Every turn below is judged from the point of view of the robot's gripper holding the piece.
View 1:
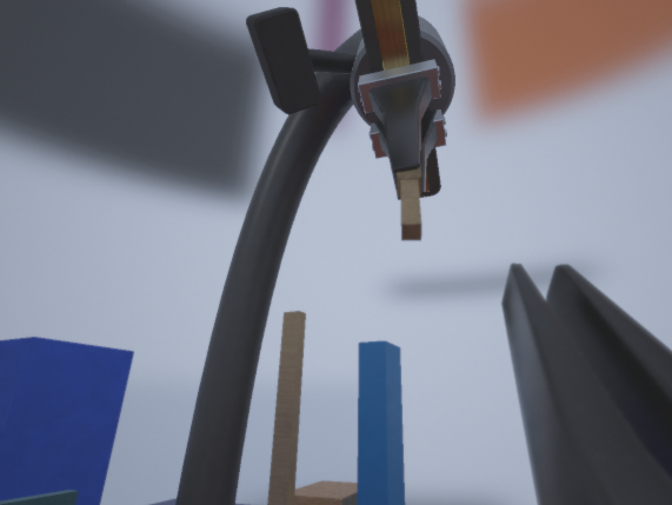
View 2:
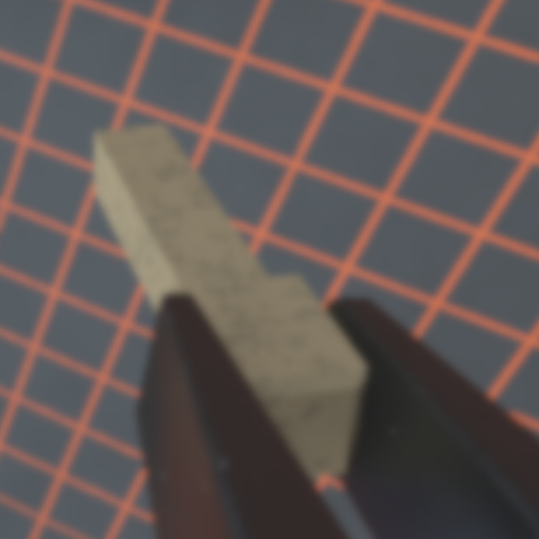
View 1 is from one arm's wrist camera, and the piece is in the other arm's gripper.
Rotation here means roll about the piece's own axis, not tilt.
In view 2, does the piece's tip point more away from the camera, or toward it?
away
